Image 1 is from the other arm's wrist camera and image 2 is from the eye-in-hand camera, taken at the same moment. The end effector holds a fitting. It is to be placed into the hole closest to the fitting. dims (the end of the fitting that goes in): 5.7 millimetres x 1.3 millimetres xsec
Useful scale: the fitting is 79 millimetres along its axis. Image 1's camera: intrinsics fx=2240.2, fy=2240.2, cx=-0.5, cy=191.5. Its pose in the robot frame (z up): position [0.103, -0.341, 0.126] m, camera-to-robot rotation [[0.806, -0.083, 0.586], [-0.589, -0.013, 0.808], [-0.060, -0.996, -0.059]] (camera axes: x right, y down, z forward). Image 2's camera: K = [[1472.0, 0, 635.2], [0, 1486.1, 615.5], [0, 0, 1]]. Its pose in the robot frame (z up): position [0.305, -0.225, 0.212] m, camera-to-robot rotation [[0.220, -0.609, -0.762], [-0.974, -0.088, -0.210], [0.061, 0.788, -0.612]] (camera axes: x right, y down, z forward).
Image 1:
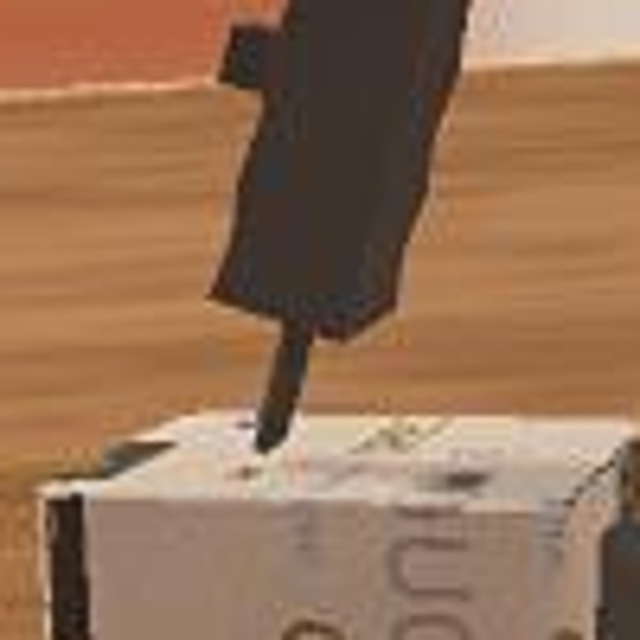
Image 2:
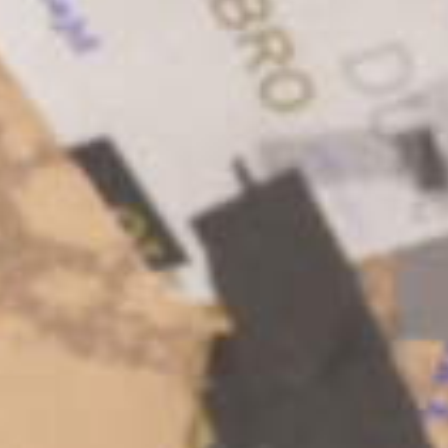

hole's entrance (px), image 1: (243,473)
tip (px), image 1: (268,444)
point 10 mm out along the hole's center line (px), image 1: (236,340)
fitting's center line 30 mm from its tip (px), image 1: (365,66)
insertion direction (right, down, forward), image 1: [0.06, 1.00, 0.06]
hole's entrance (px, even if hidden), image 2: (264,208)
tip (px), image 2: (246,178)
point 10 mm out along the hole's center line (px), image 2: (254,277)
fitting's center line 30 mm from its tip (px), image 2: (332,384)
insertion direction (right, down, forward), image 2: [-0.06, -0.79, 0.61]
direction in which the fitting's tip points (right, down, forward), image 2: [-0.38, -0.71, 0.58]
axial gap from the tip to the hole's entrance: 1 mm
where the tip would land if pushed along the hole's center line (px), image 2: (248,169)
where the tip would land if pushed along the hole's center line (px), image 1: (269,462)
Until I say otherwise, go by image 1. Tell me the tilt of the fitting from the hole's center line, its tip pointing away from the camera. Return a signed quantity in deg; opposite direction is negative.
10.1
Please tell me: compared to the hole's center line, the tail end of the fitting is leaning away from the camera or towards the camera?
towards
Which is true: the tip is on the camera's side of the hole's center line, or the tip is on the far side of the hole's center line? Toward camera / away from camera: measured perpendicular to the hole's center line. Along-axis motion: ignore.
far side
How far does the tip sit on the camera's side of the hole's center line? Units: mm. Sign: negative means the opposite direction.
-4
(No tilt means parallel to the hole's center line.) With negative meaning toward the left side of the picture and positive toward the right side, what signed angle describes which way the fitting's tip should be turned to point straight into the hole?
+16.3°
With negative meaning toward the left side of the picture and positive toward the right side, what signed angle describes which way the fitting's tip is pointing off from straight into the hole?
-16.3°
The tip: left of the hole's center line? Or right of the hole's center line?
right
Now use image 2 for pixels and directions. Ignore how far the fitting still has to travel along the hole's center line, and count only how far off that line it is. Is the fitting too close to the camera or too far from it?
Too close
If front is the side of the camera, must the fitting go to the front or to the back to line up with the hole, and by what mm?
To the back, 4 mm.
